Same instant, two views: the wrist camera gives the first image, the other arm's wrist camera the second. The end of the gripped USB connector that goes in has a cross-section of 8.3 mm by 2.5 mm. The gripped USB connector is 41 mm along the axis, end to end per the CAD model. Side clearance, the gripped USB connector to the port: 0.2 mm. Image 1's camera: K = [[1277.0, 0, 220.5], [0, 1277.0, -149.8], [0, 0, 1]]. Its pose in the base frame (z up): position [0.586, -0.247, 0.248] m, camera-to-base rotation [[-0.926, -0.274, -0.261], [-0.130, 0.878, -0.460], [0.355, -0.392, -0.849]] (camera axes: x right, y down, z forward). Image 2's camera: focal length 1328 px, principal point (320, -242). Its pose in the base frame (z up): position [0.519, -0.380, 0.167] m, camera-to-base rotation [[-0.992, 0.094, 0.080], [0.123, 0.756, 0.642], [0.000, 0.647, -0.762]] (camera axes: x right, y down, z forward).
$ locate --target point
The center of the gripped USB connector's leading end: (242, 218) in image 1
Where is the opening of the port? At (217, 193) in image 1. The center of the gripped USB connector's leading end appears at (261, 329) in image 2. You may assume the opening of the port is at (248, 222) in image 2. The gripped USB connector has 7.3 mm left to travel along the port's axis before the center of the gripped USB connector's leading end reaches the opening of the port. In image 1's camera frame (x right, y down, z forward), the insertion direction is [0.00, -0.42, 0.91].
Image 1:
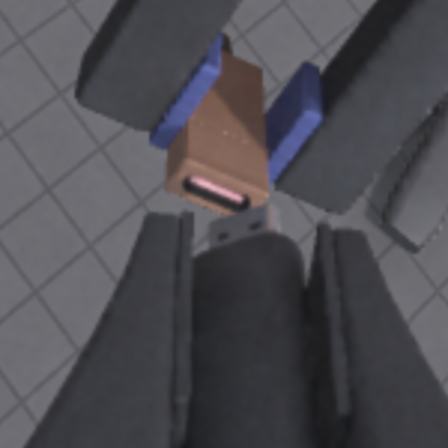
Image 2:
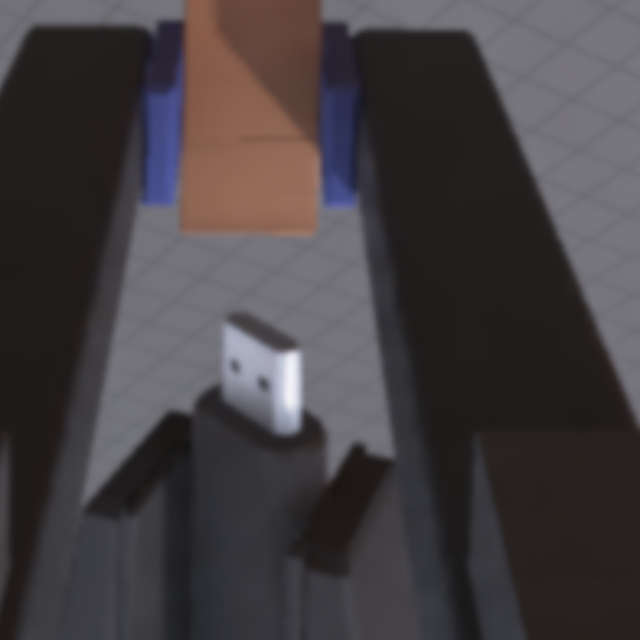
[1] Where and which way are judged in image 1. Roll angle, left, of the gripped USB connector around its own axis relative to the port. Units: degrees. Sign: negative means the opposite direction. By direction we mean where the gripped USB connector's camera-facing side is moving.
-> 50.0
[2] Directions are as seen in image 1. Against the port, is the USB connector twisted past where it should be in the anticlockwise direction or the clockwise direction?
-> anticlockwise
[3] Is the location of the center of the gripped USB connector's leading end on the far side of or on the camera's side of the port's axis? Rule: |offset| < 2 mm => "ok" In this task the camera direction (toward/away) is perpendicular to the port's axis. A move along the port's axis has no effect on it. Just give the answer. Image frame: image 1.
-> camera's side
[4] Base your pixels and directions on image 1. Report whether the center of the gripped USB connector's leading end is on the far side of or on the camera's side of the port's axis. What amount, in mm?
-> 2.6 mm to the camera's side
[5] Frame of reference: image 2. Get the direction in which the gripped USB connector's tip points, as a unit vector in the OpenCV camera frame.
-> [0.02, -1.00, -0.05]
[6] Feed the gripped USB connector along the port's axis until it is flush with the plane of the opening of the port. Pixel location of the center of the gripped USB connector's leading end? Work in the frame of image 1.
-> (241, 175)
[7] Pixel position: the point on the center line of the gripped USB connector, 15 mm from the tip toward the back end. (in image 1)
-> (245, 322)
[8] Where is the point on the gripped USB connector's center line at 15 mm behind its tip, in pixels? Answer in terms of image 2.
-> (257, 508)
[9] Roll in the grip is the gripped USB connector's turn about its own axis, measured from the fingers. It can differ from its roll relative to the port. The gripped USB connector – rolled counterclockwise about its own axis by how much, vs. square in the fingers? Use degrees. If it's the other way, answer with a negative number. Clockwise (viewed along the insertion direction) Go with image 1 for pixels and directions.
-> 28.1
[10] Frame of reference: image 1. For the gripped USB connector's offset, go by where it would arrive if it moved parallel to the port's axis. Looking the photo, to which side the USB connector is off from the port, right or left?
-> Right
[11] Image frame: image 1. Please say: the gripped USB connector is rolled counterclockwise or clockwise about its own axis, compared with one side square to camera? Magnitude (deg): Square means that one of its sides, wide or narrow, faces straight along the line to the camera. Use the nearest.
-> 20.5° counterclockwise
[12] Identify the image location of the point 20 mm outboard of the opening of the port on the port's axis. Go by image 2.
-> (243, 455)
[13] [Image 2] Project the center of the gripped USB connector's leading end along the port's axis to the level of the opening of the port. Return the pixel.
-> (263, 241)
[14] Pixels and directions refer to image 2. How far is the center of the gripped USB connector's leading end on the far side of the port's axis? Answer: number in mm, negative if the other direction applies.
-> -3.7
